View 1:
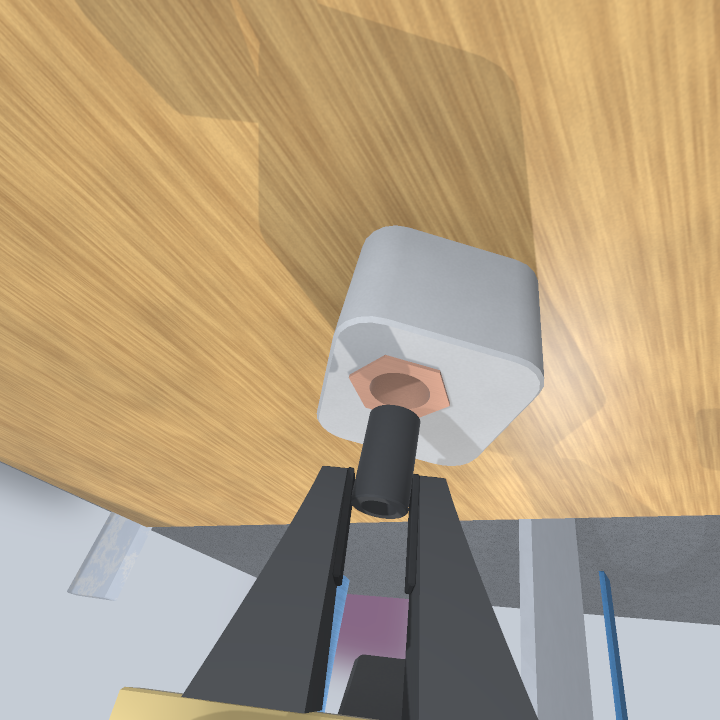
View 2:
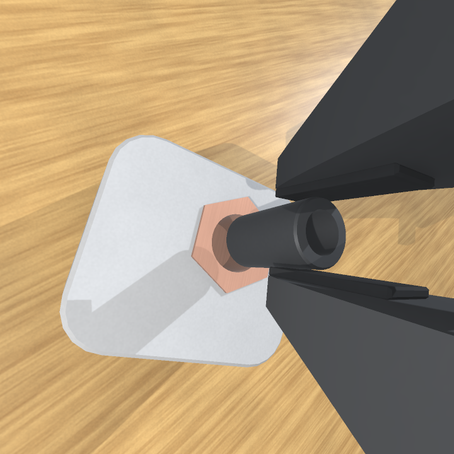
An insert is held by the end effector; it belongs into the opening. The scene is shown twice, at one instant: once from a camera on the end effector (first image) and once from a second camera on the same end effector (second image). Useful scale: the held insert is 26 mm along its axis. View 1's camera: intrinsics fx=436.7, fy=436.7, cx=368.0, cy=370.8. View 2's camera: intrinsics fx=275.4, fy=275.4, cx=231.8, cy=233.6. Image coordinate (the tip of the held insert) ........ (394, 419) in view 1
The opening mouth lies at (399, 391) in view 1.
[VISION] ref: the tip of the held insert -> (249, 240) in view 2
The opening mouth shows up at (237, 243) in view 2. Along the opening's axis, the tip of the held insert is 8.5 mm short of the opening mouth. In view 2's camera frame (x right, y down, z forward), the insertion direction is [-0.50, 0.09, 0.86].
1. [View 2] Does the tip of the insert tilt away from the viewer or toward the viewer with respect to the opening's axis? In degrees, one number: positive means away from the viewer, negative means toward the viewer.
0

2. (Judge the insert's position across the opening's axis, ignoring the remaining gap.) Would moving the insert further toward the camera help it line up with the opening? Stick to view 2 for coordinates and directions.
No

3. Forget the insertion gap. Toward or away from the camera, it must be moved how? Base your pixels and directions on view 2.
Away from the camera
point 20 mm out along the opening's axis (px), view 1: (388, 452)
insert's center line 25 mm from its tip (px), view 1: (379, 504)
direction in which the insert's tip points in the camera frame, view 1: [0.19, -0.78, 0.60]
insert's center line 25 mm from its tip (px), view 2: (318, 233)
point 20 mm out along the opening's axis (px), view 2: (280, 238)
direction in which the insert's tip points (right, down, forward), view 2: [-0.50, 0.08, 0.86]
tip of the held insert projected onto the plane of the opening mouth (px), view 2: (233, 242)
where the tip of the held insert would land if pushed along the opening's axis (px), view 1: (399, 394)
